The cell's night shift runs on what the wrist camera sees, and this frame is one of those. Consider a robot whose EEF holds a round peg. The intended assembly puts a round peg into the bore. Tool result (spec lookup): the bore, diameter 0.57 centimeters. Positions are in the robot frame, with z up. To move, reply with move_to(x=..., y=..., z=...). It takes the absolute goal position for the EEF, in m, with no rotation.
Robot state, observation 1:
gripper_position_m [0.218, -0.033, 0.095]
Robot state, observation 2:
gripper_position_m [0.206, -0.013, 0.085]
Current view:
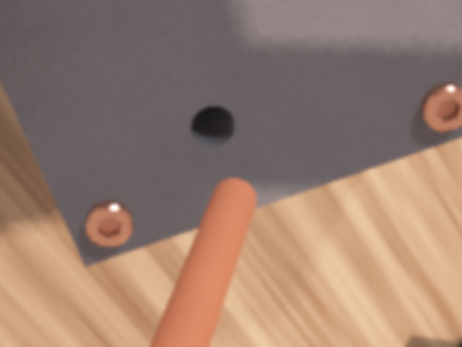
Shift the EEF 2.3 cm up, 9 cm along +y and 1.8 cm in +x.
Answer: move_to(x=0.224, y=0.077, z=0.108)
